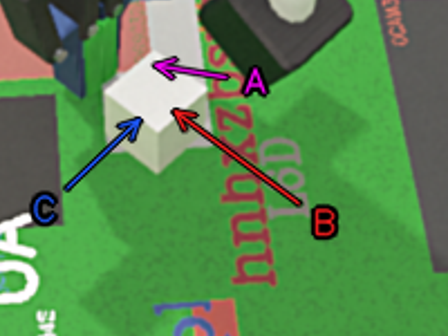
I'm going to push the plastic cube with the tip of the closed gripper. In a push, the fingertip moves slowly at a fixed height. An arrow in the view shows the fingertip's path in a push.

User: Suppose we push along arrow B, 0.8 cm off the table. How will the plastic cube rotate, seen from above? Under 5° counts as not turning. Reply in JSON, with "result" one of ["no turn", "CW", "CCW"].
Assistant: {"result": "CCW"}
